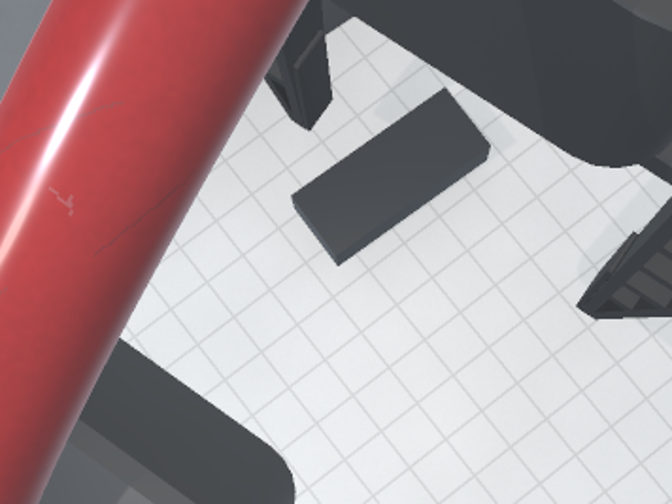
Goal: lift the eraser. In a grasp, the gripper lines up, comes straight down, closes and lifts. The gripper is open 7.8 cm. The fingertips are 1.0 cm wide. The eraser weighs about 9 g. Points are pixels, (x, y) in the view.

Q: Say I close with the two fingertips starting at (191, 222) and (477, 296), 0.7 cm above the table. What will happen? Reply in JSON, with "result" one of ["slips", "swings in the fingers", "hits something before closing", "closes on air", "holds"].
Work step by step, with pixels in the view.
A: Way in: clear.
The fingers overlap it by 0.4 cm from their tips.
They meet a corner or a slope.
That's too steep for friction to hold.
Answer: {"result": "slips"}
